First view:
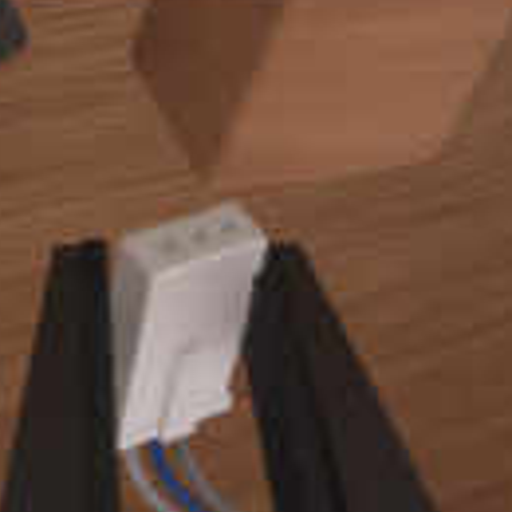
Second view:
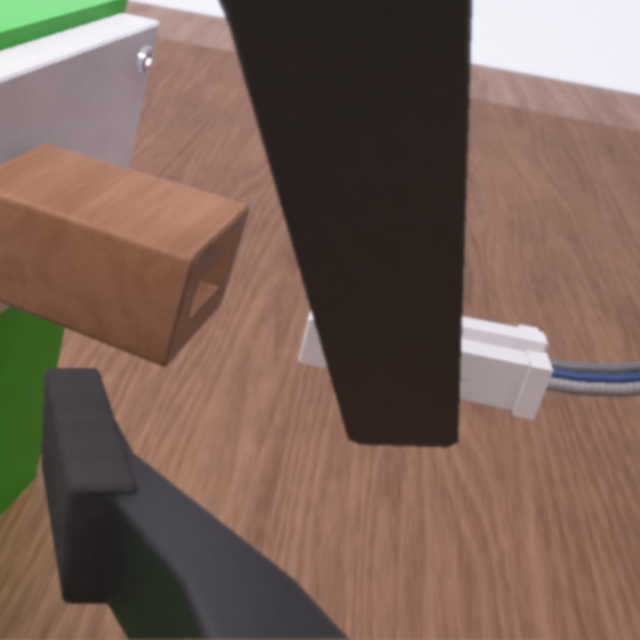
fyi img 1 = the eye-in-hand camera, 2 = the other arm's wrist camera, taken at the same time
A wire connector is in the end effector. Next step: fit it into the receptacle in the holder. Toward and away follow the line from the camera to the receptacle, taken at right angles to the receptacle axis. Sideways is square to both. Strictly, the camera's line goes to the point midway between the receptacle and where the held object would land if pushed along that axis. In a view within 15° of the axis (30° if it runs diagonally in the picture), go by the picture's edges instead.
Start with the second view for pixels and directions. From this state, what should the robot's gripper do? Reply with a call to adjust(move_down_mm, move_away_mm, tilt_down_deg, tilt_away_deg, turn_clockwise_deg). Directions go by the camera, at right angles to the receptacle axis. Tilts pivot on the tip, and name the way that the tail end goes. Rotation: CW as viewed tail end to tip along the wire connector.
adjust(-0.6, 4.4, 8, -4, -6)

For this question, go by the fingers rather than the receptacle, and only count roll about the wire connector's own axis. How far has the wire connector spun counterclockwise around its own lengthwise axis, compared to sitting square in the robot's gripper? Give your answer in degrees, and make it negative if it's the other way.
-28
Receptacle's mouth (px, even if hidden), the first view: (282, 108)
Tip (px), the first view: (195, 236)
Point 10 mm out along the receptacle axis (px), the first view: (243, 190)
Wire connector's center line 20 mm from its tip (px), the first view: (163, 379)
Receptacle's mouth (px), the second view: (209, 284)
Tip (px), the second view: (307, 324)
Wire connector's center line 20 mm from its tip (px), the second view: (488, 362)
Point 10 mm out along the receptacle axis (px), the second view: (283, 310)
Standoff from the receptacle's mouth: 13.8 mm
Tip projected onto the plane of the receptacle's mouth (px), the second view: (201, 286)
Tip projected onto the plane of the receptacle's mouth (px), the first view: (247, 124)

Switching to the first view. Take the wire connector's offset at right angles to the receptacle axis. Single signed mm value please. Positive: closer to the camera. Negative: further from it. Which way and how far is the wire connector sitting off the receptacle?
3.9
